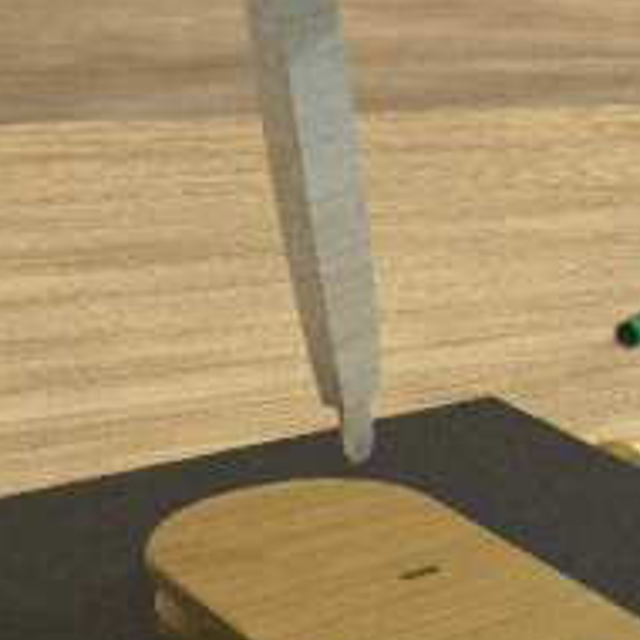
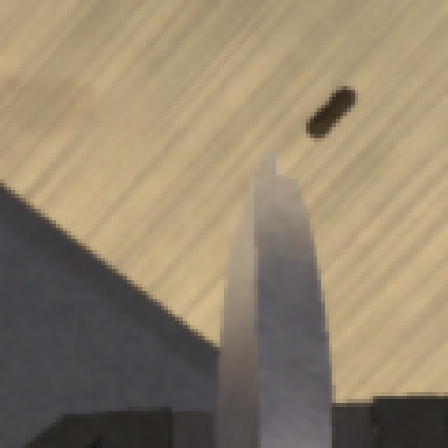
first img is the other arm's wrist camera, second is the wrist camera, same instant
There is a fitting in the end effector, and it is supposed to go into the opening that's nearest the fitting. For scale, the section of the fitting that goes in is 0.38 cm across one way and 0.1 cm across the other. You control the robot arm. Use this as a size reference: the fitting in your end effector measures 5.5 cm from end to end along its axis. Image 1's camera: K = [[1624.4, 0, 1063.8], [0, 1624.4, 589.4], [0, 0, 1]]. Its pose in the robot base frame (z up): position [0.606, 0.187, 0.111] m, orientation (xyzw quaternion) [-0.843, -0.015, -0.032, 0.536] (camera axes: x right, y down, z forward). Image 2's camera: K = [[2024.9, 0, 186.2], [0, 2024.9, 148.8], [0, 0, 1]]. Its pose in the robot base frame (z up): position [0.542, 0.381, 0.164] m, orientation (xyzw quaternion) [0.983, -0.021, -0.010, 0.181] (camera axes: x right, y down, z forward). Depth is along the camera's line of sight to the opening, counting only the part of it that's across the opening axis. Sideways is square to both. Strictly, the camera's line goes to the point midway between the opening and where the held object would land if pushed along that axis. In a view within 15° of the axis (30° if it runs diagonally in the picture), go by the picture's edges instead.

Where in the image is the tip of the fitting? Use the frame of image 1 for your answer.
[361, 459]
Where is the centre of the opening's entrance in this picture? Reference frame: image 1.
[419, 573]
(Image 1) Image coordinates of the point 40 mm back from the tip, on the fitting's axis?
[295, 33]
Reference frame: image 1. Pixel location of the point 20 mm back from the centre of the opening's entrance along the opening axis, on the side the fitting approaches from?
[399, 382]
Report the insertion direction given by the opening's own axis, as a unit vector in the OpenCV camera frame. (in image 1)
[-0.07, 0.90, 0.42]
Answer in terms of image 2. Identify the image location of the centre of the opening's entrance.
[331, 113]
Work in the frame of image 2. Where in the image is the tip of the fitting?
[261, 168]
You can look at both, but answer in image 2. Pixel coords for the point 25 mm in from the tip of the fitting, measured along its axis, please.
[270, 381]
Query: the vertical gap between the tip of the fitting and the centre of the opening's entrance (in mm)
11.6 mm
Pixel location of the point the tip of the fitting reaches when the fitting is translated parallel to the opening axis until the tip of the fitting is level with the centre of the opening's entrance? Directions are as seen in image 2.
[257, 104]
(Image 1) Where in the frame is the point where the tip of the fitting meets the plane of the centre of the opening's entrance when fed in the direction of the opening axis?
[374, 567]
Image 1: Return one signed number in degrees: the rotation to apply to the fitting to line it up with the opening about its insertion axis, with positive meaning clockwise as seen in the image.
25
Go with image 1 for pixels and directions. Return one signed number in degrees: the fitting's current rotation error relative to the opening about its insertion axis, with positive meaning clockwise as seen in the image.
-25
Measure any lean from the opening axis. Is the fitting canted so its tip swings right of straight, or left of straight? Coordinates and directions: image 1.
Right
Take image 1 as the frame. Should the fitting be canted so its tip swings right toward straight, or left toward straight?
Left
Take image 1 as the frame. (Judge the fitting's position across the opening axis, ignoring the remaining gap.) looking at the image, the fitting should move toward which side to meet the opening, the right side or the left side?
the right side
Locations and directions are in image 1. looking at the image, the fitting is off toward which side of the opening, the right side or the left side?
the left side
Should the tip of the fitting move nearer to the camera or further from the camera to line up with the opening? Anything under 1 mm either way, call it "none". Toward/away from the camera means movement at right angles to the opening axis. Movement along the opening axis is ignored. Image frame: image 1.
Nearer
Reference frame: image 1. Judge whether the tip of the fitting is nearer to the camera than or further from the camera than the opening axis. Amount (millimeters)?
Further, 2.6 mm
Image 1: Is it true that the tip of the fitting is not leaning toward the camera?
Yes
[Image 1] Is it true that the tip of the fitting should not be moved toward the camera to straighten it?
No
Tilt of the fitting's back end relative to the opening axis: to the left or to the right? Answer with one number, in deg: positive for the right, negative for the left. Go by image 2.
-1
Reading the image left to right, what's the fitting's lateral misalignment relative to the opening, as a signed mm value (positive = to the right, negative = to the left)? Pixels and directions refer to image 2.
-4.7 mm
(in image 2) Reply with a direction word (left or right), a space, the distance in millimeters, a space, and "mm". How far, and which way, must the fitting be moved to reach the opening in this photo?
right 4.7 mm
